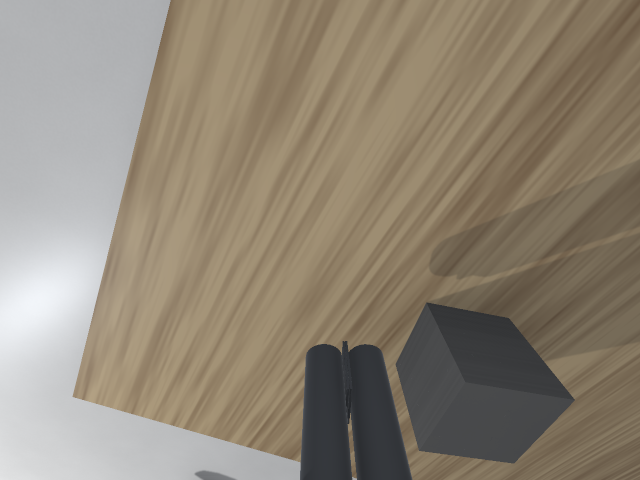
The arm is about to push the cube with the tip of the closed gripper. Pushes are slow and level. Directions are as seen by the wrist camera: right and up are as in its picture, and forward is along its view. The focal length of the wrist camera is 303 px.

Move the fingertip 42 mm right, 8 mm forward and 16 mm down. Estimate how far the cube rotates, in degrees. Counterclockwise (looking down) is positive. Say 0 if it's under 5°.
0

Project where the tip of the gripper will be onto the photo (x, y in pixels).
[447, 389]

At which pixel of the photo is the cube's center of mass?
[467, 378]
